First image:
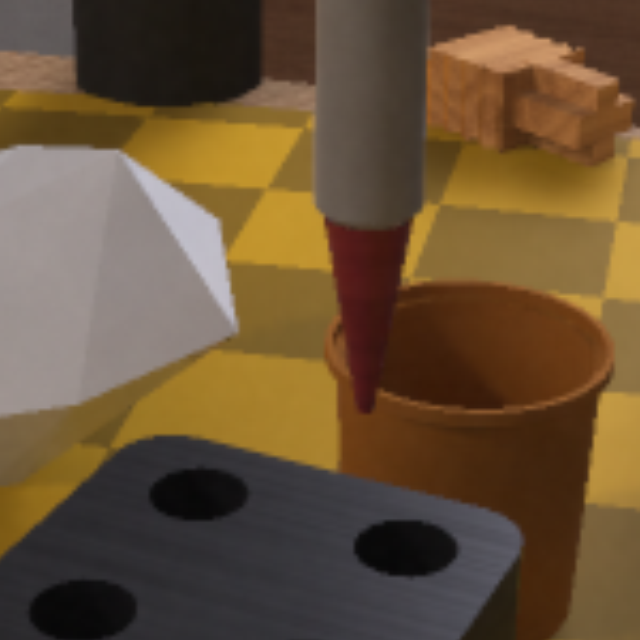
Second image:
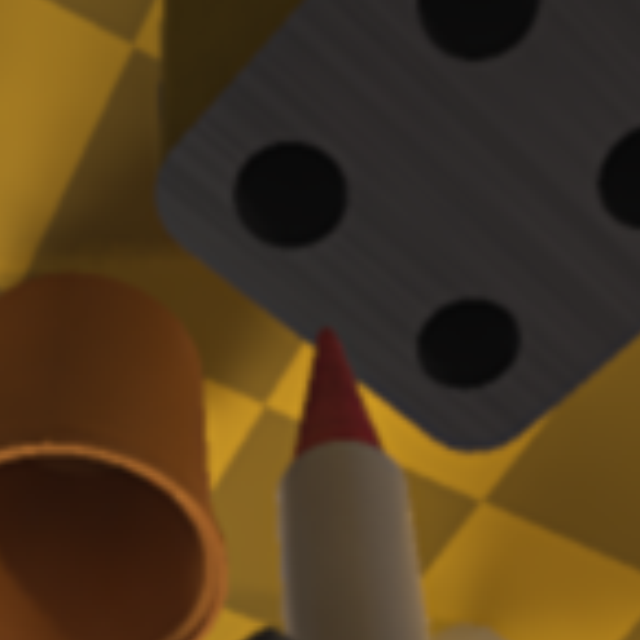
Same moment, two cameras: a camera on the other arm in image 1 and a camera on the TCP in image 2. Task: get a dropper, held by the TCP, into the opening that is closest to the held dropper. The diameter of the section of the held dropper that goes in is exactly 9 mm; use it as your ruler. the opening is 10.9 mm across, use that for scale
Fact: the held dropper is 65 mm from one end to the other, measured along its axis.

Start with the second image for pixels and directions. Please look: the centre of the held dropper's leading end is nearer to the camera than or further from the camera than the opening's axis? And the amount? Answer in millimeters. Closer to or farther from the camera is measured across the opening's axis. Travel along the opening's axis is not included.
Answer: further, 6.6 mm
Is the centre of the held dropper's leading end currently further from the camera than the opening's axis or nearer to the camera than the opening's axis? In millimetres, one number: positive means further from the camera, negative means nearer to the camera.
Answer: +6.6
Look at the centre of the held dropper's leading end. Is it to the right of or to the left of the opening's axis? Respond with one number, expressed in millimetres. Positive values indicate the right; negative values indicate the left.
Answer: +2.1
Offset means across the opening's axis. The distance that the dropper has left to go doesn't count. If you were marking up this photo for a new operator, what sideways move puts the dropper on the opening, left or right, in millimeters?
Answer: Left, 2.1 mm
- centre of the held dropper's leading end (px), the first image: (365, 409)
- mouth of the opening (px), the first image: (406, 547)
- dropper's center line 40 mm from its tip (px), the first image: (371, 37)
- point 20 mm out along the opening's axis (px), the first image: (412, 378)
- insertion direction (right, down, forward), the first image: [0.01, 0.87, 0.50]
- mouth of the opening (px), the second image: (290, 196)
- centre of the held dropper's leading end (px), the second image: (326, 336)
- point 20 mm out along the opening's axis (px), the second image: (300, 313)
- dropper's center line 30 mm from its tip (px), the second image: (347, 551)
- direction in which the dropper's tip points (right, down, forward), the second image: [-0.08, -0.73, 0.68]
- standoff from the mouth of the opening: 13.5 mm
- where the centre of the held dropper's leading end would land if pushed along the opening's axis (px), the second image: (318, 258)
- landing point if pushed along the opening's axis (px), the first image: (362, 519)
